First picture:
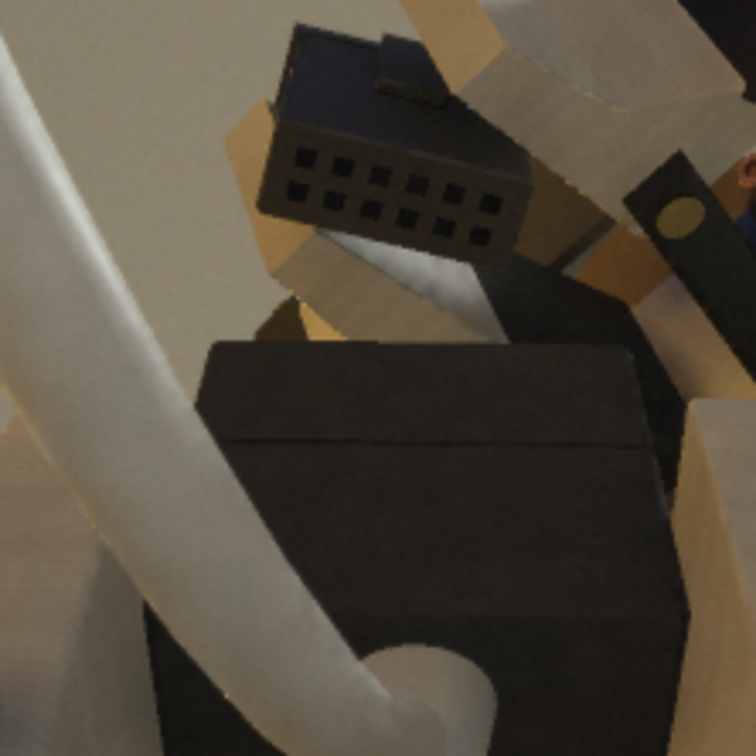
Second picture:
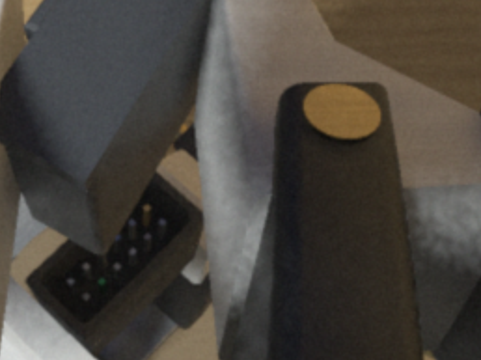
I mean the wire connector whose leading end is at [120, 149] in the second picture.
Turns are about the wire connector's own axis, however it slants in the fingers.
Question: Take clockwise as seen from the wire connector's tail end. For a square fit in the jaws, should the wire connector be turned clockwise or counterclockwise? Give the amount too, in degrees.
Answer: Counterclockwise, 29 degrees
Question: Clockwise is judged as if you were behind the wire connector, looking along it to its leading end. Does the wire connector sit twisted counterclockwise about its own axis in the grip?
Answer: No
